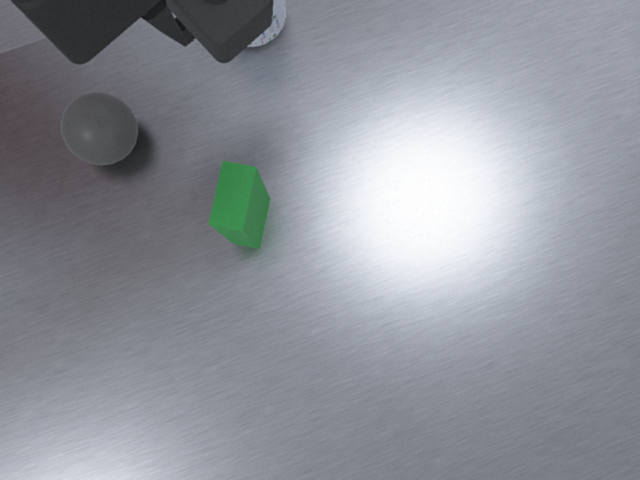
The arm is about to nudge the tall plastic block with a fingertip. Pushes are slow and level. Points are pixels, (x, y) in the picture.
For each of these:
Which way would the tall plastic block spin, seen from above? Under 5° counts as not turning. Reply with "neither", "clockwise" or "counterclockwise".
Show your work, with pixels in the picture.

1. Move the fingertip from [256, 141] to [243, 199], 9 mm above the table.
Center of mass: [243, 209]
Looking along the push, its line passes 10 mm right of the center of mass.
Pushing on the right turns it counterclockwise.
Answer: counterclockwise
